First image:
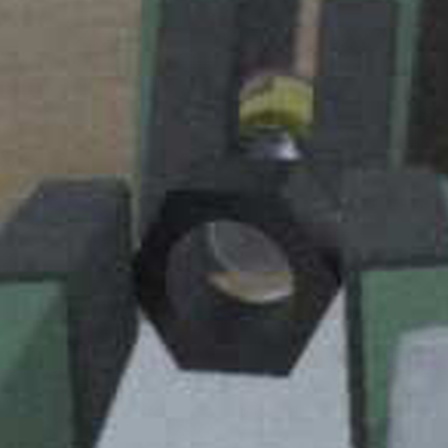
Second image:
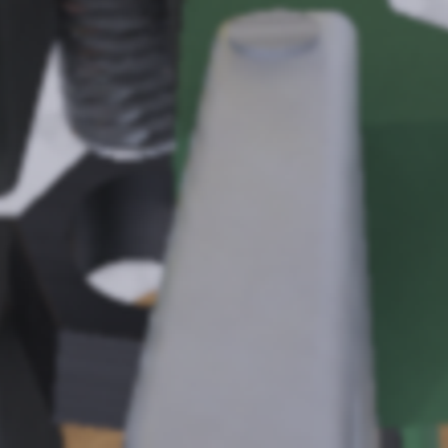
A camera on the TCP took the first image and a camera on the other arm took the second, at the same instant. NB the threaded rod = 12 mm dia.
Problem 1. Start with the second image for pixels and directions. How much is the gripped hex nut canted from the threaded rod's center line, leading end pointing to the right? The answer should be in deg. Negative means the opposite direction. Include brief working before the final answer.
Leading end at (149, 235)
10 mm back along its center line: (140, 325)
If it were straight, that would be at (161, 333)
The difference has a component of 19.6 px to the left
At about 12.38 px/mm, that's 19.6 / 12.38 = 1.6 mm
Its tail end leans asin(1.6 / 10) = 9° that way, so its leading end points to the right
Final answer: +9
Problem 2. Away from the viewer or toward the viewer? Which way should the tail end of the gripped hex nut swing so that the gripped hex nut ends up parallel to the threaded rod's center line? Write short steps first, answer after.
Leading end at (149, 235)
10 mm back along its center line: (140, 325)
If it were straight, that would be at (161, 333)
The difference has a component of 10.3 px away from the viewer
At about 9.58 px/mm, that's 10.3 / 9.58 = 1.1 mm
Its tail end leans asin(1.1 / 10) = 6° that way, so its leading end points toward the viewer
Final answer: toward
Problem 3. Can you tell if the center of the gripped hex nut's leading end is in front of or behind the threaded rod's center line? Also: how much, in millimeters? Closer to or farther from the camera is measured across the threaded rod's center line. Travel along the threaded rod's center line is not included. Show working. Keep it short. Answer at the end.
The second image: leading end at (149, 235), threaded rod at (139, 108)
The first image: leading end at (253, 243), threaded rod at (260, 230)
Let g be the gap along the axis, d the offset away from the second image's camera, and s the offset to the right in the second image
s ≈ -0.4 mm
In the second image it looks 9.5 mm out along the axis: 0.78 g - 0.62 d = 9.5
In the first image it looks 1.4 mm out along the axis: 0.31 g + 0.95 d = 1.4
Solving: g = 10.6 mm, d = -2.0 mm
Final answer: 2.0 mm in front
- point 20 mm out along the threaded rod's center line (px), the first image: (248, 293)
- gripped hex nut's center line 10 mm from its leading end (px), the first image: (229, 282)
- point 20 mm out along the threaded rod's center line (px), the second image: (164, 309)
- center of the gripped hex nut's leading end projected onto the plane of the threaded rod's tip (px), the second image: (135, 125)
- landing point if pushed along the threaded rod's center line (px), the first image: (259, 213)
